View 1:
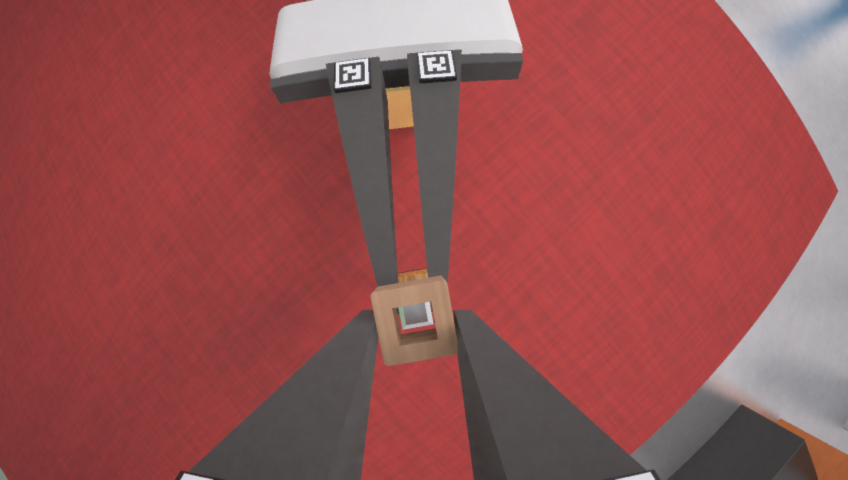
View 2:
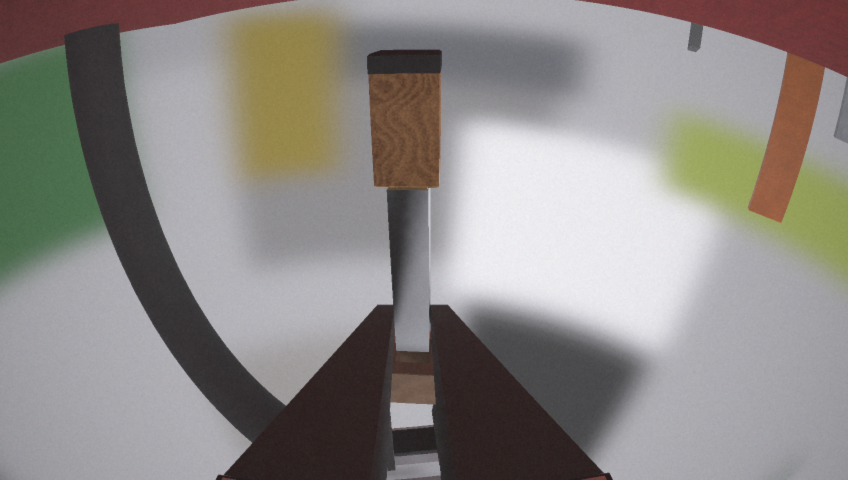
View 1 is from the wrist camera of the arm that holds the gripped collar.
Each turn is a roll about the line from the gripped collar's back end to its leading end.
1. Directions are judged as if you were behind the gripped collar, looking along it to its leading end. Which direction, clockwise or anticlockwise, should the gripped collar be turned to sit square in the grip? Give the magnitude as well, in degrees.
Clockwise, 10°
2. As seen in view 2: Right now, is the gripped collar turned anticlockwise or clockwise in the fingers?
Clockwise
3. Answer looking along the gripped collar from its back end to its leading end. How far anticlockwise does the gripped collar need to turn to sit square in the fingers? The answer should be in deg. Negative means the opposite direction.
-10
